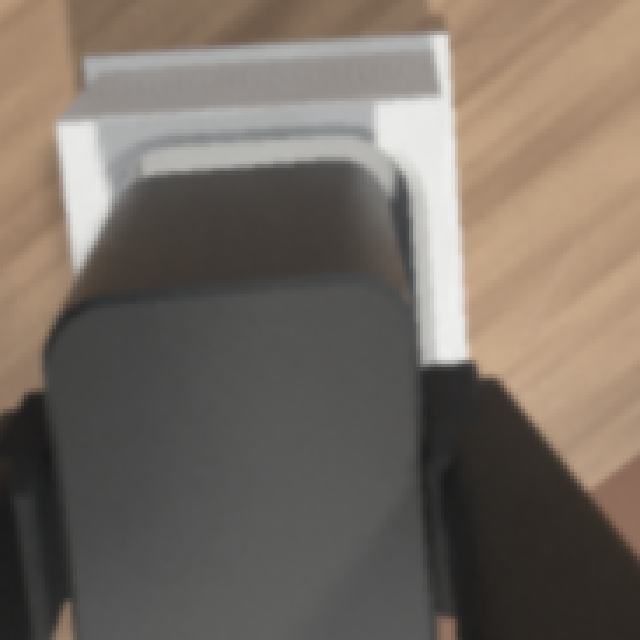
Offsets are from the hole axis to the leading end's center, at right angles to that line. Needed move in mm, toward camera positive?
-3.3 mm
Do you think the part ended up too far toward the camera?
Yes
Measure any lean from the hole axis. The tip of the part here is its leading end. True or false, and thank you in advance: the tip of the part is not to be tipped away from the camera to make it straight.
True
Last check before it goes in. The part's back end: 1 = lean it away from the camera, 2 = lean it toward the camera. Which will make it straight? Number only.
1
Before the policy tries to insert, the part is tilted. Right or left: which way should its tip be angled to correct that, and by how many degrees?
Right, 3 degrees
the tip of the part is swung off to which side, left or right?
left
